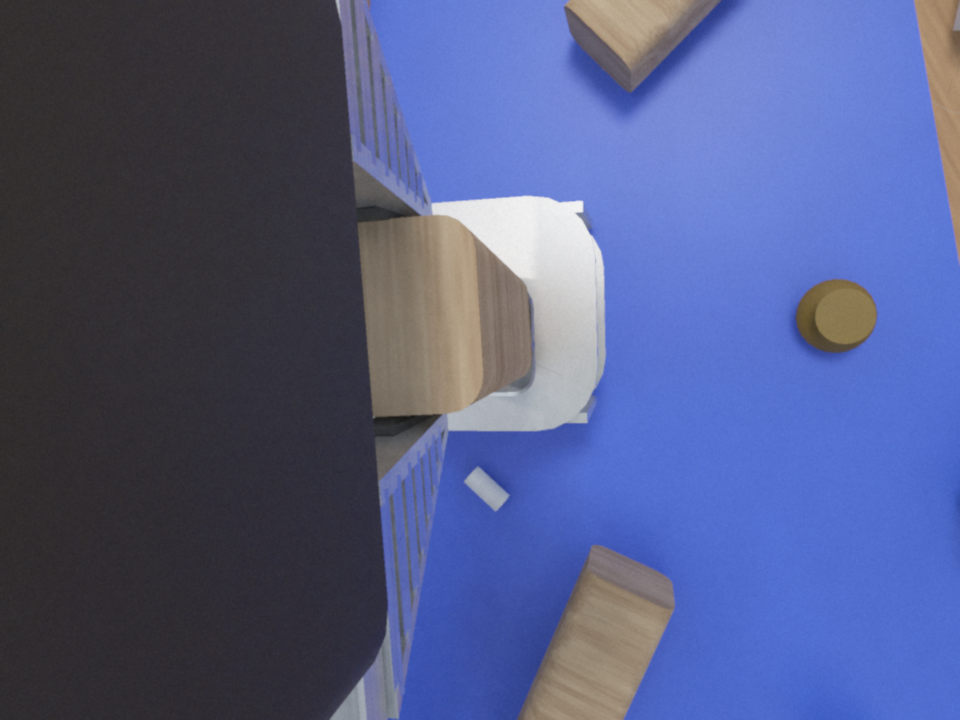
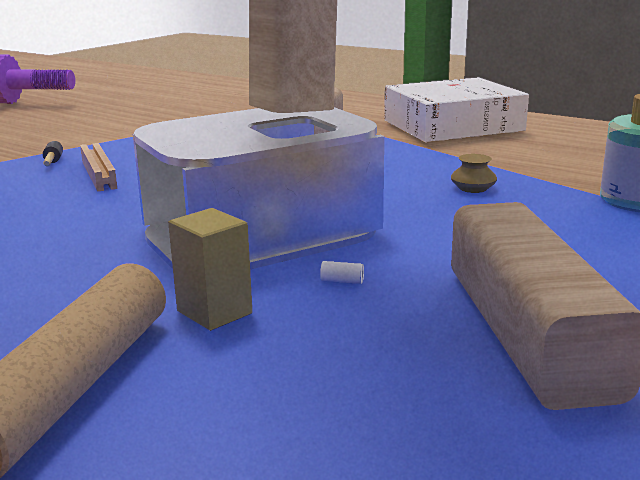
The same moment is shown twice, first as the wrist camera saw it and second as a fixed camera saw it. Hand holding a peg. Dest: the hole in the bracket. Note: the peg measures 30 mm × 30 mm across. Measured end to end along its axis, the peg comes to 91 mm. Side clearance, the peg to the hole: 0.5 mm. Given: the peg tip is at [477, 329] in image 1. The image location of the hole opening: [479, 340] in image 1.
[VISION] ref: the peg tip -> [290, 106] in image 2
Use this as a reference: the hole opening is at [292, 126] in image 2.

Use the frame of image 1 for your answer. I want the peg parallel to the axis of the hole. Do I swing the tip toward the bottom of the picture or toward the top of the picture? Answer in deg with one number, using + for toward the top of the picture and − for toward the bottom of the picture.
3
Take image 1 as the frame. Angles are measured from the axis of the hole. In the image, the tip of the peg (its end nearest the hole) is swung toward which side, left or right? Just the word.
left
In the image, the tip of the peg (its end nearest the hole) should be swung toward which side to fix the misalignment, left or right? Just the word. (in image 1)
right
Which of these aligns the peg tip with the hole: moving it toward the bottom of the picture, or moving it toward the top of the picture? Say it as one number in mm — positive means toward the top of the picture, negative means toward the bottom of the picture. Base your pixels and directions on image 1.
-4
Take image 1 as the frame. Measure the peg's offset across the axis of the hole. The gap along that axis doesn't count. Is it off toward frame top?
Yes
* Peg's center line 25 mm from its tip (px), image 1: [461, 327]
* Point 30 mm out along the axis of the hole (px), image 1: [452, 345]
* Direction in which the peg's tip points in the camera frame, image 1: [0.16, -0.02, 0.99]
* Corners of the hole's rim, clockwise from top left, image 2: [245, 124], [306, 115], [342, 129], [277, 139]
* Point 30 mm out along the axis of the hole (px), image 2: [290, 56]
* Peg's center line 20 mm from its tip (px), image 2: [291, 59]
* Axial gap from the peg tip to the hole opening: 8 mm
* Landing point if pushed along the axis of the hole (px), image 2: [291, 124]
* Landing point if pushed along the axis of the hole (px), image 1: [483, 328]
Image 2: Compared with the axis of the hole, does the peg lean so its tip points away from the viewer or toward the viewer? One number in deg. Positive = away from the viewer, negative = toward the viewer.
-4
